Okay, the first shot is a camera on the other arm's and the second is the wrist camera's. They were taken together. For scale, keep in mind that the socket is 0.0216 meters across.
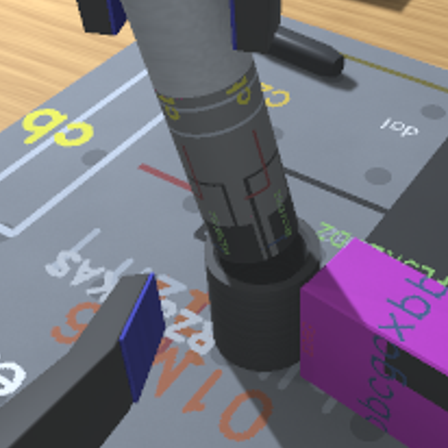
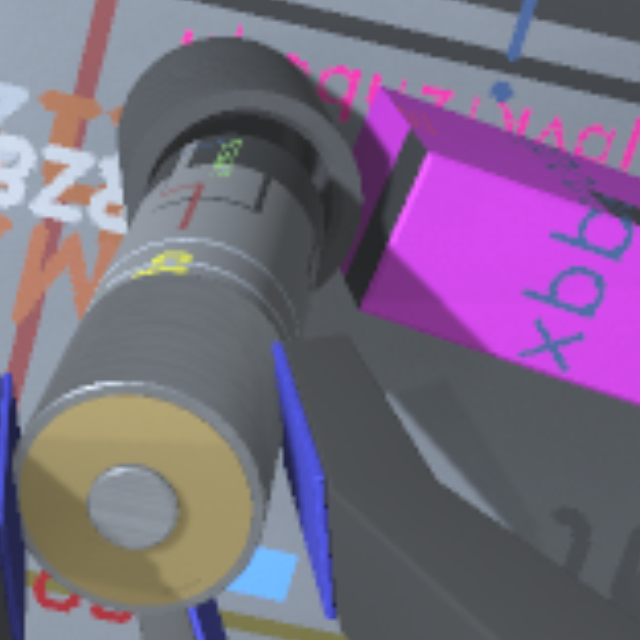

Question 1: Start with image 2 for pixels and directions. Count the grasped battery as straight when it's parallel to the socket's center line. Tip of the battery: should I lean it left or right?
Left.

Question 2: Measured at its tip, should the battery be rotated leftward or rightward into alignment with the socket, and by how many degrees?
Leftward, 12°

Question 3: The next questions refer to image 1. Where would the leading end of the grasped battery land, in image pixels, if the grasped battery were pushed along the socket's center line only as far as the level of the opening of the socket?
(256, 247)

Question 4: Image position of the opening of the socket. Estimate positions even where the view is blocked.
(262, 248)

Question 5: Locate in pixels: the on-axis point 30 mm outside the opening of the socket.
(258, 150)

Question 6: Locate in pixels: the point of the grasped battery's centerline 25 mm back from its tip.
(228, 149)

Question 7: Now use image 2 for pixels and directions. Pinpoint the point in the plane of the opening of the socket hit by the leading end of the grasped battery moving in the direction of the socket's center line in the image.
(230, 207)

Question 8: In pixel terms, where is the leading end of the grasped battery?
(233, 220)

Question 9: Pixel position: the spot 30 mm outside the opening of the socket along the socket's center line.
(272, 292)

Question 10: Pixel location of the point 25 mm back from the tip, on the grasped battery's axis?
(206, 298)

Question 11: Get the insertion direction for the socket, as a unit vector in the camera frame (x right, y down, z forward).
[0.00, -0.33, 0.94]

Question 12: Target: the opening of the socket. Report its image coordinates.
(243, 205)

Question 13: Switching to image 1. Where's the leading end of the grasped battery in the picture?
(255, 233)

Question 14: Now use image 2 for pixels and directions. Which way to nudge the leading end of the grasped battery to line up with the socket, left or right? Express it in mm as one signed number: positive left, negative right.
-2

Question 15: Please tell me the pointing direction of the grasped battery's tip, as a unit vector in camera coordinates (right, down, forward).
[0.21, -0.35, 0.91]
